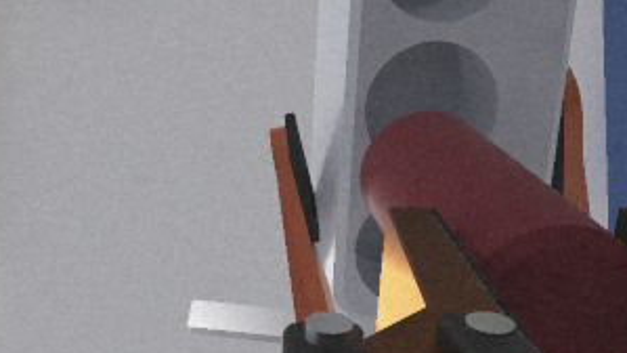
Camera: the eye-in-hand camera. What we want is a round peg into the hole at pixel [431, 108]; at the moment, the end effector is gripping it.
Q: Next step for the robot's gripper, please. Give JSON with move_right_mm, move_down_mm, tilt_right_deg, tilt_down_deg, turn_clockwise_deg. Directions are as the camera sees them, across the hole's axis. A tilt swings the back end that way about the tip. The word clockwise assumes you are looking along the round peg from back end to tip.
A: {"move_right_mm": 3.4, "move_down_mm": -10.3, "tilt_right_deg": 0, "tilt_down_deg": 0, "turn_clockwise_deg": 0}

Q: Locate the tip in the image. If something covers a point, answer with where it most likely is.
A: [421, 171]

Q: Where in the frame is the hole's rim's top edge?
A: [437, 40]

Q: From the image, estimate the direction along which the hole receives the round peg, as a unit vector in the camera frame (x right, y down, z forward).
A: [0.01, -0.34, 0.94]

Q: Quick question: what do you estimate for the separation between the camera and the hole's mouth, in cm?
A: 19.7 cm

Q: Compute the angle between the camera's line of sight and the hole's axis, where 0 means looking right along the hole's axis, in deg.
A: 18

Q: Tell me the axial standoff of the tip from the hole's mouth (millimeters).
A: 10

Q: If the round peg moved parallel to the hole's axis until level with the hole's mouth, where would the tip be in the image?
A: [410, 158]
